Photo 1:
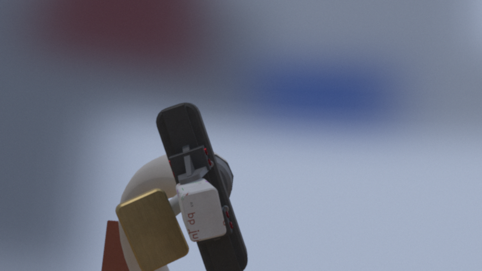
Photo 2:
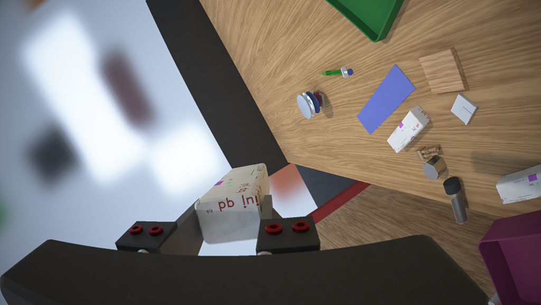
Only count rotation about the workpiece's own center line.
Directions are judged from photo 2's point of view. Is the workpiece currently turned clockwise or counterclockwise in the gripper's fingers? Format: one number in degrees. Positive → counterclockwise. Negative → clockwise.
6
